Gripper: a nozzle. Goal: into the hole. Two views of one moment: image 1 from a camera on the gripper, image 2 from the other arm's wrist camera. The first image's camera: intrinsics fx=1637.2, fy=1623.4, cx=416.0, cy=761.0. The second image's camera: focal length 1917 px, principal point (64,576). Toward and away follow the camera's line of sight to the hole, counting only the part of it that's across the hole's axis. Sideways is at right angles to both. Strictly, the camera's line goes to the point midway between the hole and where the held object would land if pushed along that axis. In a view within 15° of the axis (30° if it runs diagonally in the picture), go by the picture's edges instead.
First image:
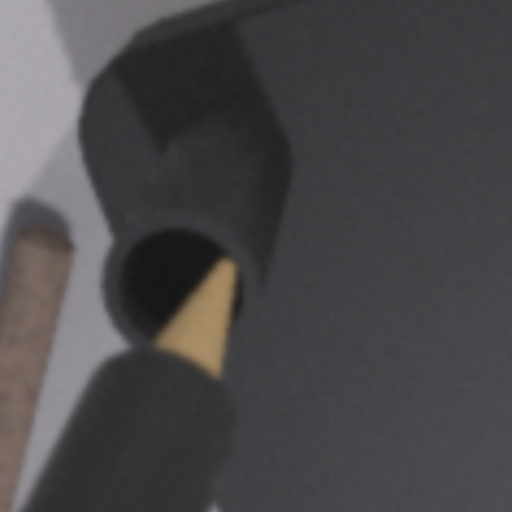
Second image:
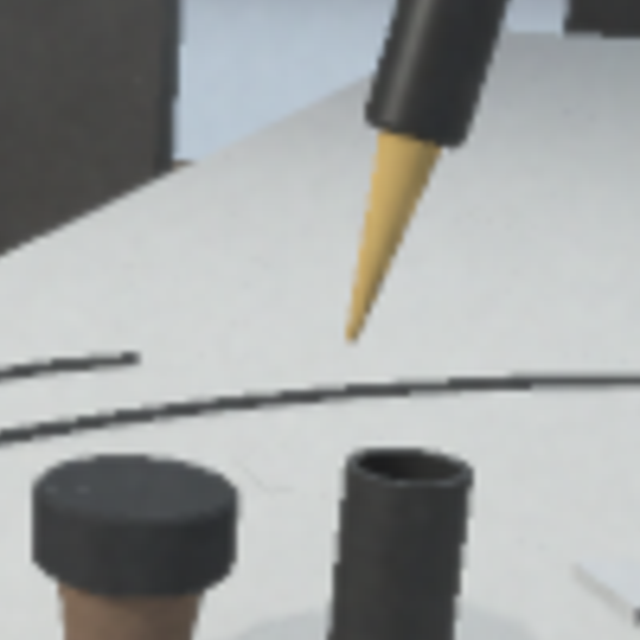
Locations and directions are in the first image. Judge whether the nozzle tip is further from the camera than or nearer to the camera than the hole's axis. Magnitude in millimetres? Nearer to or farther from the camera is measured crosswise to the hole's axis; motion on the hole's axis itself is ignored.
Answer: 8 mm nearer
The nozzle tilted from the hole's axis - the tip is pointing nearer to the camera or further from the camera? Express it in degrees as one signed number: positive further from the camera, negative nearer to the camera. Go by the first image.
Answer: -13
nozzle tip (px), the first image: (227,268)
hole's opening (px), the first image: (180,290)
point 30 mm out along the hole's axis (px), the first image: (134,405)
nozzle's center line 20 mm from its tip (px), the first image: (170,396)
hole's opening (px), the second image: (409,466)
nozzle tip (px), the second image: (350,341)
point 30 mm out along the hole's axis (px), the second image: (439,194)
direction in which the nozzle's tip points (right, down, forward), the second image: [-0.25, 0.93, 0.27]
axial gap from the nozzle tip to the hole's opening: 14 mm
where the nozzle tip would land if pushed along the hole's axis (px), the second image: (338,468)
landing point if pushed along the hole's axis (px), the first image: (241,224)
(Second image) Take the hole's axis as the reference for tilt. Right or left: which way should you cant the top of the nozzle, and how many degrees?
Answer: Left, 11 degrees
